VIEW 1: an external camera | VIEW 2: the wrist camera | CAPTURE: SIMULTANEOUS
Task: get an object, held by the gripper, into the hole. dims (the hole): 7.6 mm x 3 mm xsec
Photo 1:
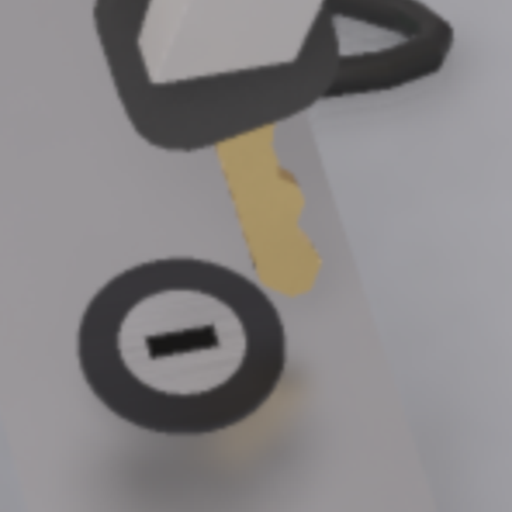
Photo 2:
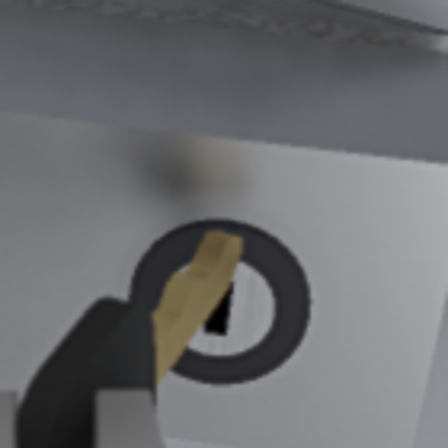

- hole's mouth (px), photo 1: [182, 342]
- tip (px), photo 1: [297, 286]
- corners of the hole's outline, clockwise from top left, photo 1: [143, 337], [213, 324], [220, 346], [150, 359]
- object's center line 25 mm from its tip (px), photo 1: [239, 103]
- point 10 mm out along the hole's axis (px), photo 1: [184, 287]
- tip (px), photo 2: [230, 242]
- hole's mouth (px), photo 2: [218, 307]
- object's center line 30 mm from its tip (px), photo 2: [106, 407]
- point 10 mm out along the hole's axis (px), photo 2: [211, 348]
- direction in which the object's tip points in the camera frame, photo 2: [0.48, -0.61, 0.63]
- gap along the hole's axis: 7.2 mm
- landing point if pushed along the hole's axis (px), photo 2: [234, 215]
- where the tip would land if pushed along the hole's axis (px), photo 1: [295, 324]

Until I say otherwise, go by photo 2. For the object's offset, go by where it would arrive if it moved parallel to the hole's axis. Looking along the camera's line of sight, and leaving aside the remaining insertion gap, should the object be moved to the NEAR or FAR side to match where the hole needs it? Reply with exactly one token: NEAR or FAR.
FAR

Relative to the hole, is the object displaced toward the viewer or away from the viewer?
Toward the viewer

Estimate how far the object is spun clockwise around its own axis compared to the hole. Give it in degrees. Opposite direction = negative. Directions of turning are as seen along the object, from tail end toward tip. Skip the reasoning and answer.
-3

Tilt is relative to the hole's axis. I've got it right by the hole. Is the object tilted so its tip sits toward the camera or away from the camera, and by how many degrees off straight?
Tip toward the camera, 13°

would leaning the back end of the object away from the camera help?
no

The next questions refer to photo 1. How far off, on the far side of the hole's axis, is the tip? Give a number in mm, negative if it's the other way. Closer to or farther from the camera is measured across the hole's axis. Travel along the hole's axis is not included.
3.1

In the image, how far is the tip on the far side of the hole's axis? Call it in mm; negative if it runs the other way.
3.1
